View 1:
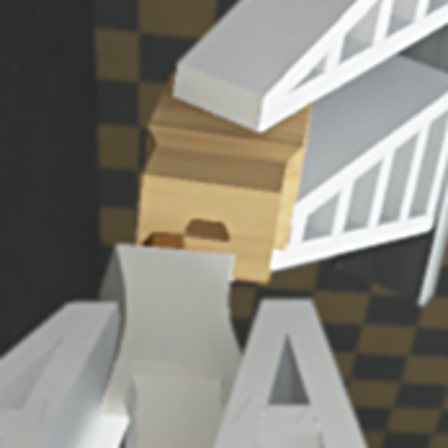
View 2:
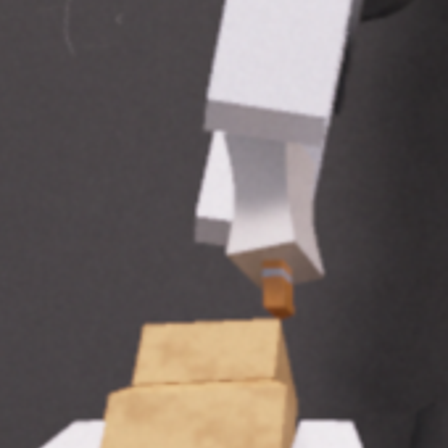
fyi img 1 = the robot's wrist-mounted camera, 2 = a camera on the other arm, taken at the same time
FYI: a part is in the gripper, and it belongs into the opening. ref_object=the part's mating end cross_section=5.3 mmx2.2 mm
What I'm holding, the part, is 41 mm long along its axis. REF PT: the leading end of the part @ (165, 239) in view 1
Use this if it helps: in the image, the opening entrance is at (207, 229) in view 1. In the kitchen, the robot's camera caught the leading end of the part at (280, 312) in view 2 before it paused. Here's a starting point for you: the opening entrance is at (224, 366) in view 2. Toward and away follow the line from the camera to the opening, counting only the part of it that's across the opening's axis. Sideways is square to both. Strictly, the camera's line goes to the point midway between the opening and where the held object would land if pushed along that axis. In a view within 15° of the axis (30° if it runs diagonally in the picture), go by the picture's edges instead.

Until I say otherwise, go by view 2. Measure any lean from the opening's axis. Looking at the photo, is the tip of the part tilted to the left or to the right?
To the right.
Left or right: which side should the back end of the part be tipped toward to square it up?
Right
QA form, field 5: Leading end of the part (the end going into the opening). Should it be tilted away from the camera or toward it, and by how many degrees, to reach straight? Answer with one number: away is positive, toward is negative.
-14°
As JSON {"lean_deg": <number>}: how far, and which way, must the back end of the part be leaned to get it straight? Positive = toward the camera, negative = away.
{"lean_deg": -14}
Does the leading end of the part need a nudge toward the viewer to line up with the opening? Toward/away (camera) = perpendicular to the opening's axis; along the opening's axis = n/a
yes
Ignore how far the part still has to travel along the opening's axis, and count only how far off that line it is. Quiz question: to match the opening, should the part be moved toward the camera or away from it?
Toward it
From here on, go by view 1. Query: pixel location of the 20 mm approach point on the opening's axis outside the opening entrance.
(171, 344)
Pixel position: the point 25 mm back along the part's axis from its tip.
(175, 425)
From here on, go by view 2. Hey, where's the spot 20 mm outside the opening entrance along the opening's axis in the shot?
(244, 218)
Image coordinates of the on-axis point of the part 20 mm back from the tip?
(271, 157)
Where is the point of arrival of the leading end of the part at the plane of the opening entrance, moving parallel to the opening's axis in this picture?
(273, 381)
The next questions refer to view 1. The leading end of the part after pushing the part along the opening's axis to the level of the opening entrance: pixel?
(182, 194)
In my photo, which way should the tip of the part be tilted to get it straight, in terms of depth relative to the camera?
Away from the camera
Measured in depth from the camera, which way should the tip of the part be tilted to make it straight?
Away from the camera
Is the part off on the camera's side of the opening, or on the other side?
the camera's side
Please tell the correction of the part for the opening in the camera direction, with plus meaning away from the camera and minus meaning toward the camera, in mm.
+4 mm
